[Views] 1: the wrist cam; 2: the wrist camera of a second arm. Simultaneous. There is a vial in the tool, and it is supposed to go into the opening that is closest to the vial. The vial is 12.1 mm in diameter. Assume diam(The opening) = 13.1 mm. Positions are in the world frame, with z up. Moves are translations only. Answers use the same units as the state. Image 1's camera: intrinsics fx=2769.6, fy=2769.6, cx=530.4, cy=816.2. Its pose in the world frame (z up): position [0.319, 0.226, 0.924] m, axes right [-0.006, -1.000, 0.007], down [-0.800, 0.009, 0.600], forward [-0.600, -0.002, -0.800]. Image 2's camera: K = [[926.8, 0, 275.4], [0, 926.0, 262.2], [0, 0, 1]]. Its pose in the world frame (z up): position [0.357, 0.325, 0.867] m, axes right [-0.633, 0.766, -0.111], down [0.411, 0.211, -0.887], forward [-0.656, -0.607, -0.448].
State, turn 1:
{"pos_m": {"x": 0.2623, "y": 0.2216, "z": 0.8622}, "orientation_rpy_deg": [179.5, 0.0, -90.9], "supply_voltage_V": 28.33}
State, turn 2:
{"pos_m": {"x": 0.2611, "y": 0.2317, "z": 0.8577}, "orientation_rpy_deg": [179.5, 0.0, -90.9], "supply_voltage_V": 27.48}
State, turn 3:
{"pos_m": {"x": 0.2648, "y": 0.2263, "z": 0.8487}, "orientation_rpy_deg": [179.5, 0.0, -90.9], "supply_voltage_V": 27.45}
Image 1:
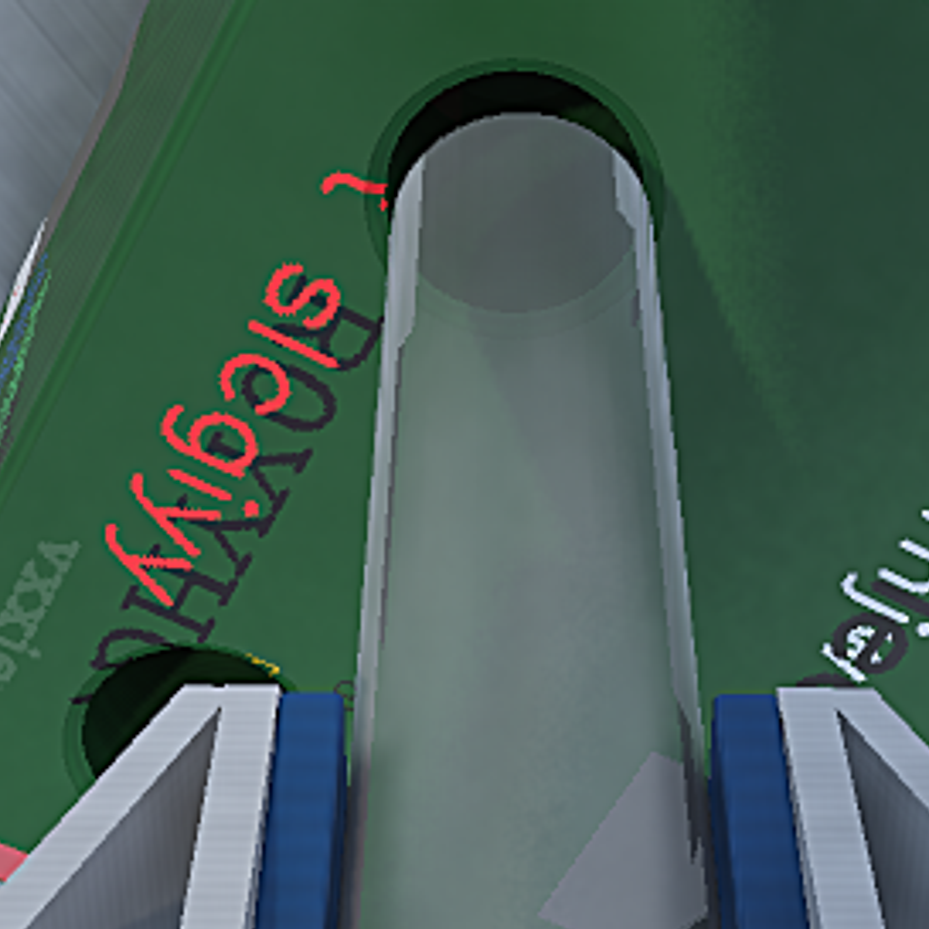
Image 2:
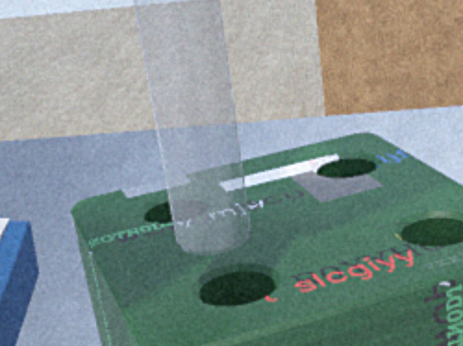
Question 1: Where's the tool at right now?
{"x": 0.2648, "y": 0.2263, "z": 0.8487}

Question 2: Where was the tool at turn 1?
{"x": 0.2623, "y": 0.2216, "z": 0.8622}
